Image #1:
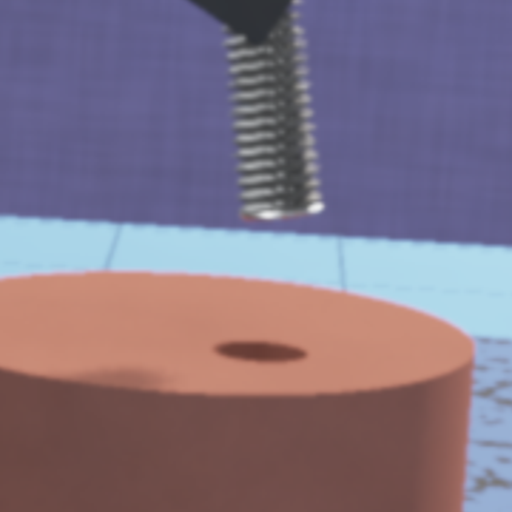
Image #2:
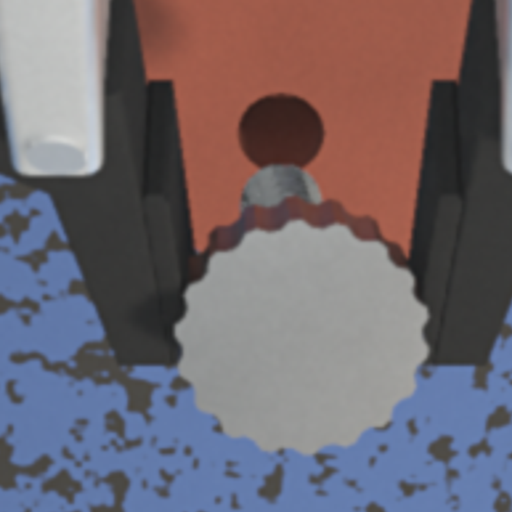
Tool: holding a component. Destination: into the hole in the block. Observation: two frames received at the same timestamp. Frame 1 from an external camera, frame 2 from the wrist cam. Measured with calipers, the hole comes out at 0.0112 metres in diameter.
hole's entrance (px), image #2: (281, 133)

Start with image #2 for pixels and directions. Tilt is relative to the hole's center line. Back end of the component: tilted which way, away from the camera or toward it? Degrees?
Toward the camera, 9°

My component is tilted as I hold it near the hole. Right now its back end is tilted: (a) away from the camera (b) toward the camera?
b
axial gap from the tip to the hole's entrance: 16.2 mm

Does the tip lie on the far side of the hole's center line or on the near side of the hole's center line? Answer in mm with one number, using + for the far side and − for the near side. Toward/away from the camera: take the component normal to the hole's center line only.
1.5

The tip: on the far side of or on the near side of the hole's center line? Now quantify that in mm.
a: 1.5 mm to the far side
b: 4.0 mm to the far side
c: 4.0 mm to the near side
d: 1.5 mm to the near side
a
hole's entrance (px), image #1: (260, 351)
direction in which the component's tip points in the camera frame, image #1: [0.10, 0.99, 0.12]
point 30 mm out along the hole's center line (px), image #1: (275, 94)
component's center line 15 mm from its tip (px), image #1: (268, 84)

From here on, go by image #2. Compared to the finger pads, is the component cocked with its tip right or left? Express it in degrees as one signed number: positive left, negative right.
4

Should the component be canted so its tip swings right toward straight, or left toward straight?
Right

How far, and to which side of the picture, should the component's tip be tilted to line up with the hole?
3° to the right
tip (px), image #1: (281, 214)
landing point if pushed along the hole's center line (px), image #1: (272, 352)
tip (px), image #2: (280, 202)
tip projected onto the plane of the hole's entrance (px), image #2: (280, 144)
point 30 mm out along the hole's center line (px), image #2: (280, 247)
